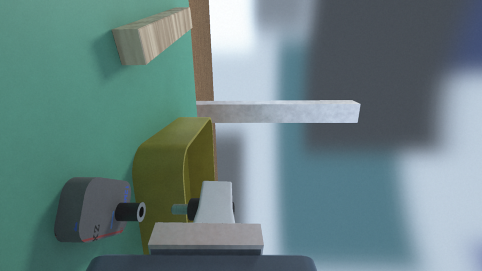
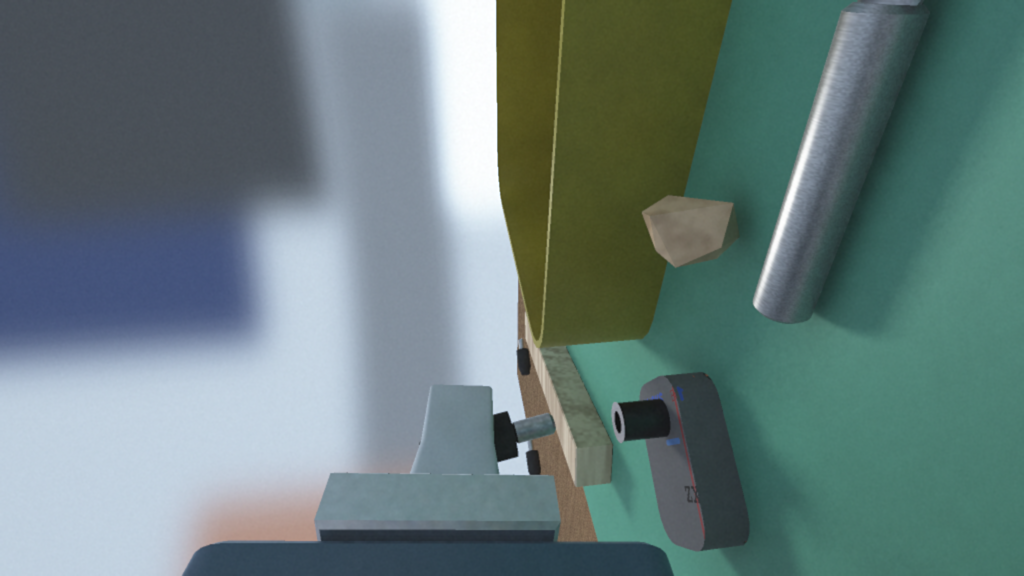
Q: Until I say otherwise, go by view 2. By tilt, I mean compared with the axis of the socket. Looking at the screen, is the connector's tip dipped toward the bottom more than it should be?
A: No
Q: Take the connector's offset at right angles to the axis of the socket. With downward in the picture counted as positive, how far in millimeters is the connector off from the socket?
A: -2 mm
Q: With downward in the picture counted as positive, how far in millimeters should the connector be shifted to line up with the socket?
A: +2 mm
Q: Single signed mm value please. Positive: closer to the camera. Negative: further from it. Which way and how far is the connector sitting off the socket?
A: -2
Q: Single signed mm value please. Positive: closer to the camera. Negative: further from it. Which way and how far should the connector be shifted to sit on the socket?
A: 2
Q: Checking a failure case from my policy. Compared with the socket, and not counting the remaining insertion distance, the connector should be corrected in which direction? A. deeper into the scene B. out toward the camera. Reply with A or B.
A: B
